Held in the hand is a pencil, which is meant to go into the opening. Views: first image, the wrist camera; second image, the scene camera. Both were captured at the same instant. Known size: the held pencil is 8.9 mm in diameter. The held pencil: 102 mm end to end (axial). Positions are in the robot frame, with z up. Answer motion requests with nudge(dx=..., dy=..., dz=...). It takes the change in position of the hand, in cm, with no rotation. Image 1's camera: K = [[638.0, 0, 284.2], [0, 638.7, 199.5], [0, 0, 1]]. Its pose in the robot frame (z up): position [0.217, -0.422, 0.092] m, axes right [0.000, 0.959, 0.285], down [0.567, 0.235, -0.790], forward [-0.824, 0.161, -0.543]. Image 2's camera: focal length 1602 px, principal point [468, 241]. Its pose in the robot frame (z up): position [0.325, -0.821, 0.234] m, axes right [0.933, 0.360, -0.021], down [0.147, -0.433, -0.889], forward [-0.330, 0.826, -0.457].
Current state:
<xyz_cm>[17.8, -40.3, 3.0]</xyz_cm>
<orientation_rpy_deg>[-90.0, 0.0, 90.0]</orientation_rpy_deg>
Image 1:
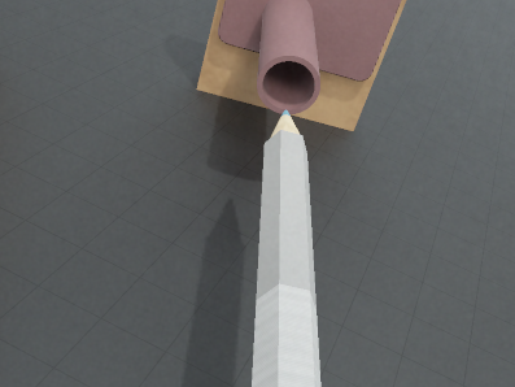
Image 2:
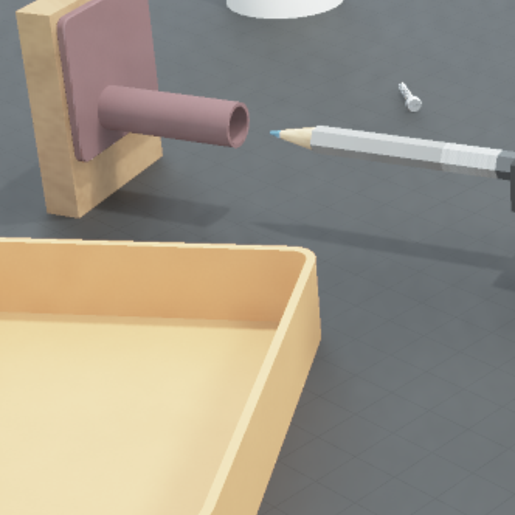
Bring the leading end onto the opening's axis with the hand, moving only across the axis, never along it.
nudge(dx=0.0, dy=0.0, dz=0.1)
